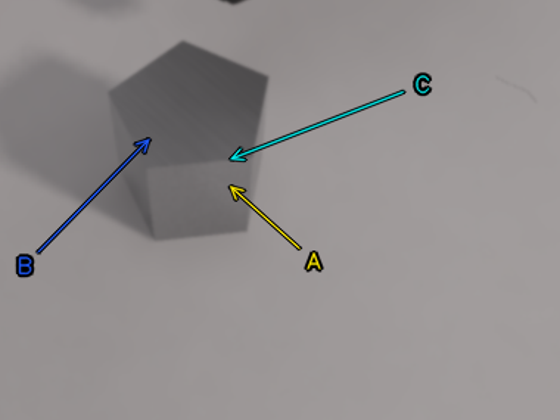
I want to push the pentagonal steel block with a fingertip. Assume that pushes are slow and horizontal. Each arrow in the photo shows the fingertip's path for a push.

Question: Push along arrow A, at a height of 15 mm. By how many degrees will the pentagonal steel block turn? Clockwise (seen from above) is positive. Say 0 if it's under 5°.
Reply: 0
